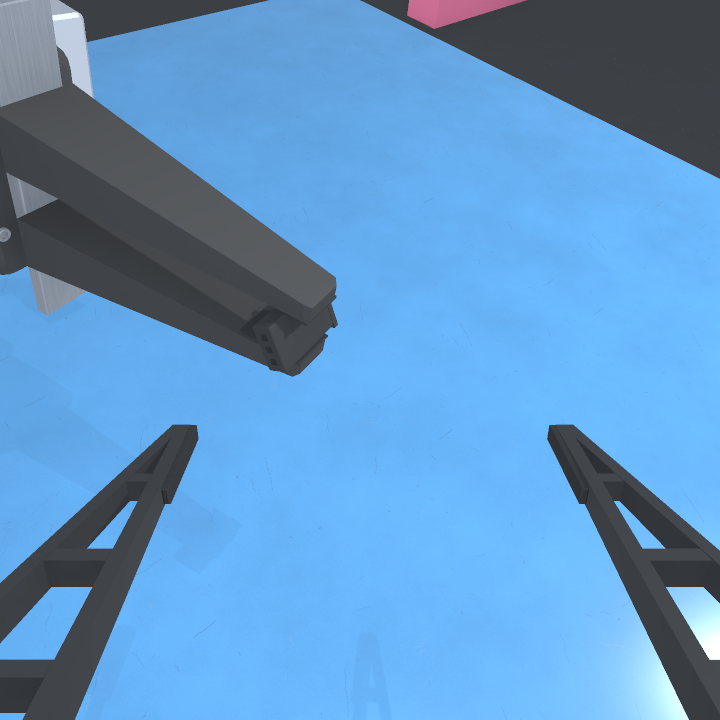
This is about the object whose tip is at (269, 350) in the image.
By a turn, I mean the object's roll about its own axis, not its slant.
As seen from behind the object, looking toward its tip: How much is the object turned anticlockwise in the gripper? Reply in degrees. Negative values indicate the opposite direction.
-30
